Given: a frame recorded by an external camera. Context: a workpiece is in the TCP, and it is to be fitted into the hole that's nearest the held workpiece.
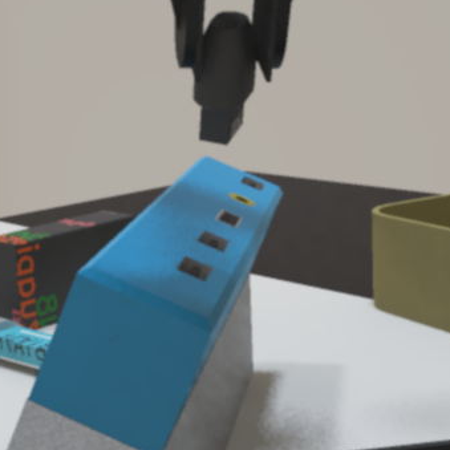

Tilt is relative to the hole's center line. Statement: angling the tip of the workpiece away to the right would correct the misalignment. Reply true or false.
false
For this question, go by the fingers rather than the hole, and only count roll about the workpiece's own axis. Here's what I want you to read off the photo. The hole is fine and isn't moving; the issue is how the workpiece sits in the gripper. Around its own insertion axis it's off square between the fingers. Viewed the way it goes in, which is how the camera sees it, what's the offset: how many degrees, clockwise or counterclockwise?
25 degrees clockwise
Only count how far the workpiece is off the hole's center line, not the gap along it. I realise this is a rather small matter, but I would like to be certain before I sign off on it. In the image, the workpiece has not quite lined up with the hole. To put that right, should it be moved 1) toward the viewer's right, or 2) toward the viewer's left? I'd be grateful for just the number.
1
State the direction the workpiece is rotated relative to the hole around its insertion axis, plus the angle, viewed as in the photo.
clockwise, 5°
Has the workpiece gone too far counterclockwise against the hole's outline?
No
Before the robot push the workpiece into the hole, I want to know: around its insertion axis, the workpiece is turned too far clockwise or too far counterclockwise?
Too far clockwise
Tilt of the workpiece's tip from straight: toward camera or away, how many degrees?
Away, 17°
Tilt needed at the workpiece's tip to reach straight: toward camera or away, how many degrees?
Toward, 17°
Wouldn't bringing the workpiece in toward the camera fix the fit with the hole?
Yes
